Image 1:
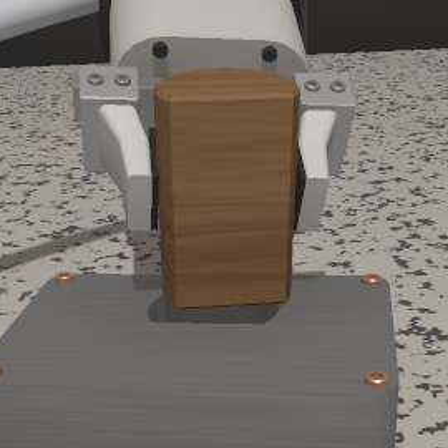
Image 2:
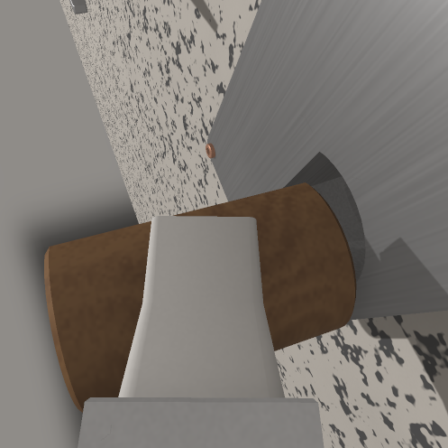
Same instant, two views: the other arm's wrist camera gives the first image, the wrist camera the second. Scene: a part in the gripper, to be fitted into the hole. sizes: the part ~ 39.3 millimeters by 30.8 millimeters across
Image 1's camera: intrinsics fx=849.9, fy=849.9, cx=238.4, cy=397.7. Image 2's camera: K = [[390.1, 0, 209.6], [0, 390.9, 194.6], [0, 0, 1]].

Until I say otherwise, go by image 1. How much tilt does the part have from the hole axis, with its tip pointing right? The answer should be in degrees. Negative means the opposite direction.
-2.5
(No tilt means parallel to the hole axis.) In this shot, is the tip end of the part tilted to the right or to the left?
It's tilted to the left.
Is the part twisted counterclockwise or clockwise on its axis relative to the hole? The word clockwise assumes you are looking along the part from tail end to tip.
Counterclockwise
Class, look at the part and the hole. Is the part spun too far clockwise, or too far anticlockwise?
anticlockwise
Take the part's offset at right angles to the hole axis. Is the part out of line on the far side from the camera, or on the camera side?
On the far side from the camera, 7.4 mm.
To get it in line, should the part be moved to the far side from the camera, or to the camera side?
To the camera side, 7.4 mm.
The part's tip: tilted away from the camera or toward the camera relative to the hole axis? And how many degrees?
Away, 4.6°
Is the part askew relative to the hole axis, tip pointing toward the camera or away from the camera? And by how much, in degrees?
Away, 4.6°
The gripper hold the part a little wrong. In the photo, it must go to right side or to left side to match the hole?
Left side
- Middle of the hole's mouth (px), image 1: (213, 307)
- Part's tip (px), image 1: (226, 291)
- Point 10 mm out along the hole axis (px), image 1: (211, 276)
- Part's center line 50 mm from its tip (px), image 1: (226, 127)
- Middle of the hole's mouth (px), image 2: (310, 217)
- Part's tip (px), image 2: (311, 250)
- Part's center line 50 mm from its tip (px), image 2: (119, 307)
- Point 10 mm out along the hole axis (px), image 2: (277, 228)
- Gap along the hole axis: 2.0 mm
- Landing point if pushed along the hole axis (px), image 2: (318, 248)
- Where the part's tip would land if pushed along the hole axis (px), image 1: (227, 297)
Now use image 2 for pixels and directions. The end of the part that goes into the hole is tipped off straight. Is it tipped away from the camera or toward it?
toward
